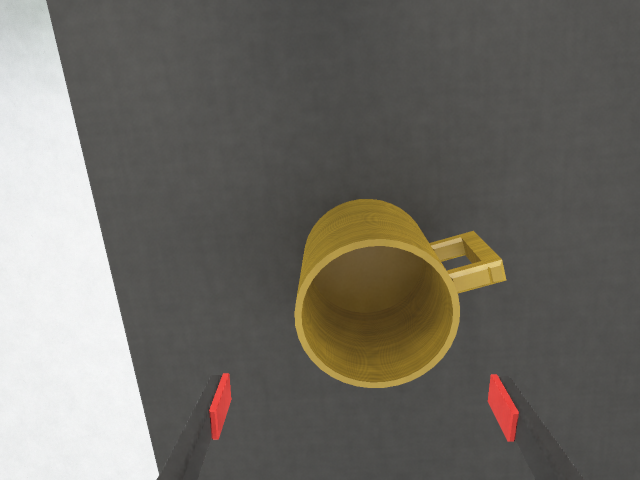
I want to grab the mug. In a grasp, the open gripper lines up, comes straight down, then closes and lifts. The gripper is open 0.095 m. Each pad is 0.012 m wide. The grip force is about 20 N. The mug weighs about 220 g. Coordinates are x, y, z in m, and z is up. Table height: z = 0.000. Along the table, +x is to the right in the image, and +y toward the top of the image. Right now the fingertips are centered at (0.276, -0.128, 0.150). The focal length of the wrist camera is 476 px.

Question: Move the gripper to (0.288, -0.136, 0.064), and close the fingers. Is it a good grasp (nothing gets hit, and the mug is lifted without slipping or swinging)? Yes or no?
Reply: Yes

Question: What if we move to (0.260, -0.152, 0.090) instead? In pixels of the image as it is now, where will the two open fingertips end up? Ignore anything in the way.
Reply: (224, 356) and (413, 357)

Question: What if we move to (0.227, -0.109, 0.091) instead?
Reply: (149, 277) and (348, 277)

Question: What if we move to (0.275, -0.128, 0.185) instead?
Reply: (200, 455) and (519, 458)

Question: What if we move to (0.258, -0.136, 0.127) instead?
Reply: (197, 369) and (423, 370)

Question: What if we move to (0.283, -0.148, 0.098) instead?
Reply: (267, 358) and (464, 359)

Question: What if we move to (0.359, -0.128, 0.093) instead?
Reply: (425, 318) and (626, 318)

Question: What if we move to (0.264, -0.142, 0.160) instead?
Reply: (192, 436) and (459, 438)

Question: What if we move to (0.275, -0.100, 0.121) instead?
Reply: (237, 286) and (470, 286)
